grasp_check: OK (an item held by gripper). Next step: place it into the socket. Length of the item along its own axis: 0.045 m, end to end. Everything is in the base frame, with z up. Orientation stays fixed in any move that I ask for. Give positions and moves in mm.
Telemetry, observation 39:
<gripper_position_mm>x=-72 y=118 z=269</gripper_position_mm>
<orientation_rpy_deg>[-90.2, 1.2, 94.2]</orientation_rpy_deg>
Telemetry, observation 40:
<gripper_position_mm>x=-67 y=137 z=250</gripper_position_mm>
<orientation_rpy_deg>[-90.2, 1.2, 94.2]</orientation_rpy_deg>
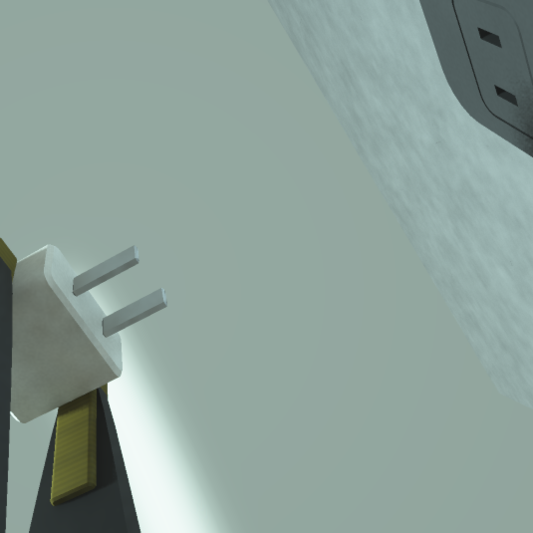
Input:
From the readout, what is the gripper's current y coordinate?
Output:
137 mm
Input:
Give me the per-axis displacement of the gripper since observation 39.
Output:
x=5 y=19 z=-19
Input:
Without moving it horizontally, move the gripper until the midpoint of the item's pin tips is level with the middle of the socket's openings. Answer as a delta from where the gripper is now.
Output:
x=0 y=0 z=-78
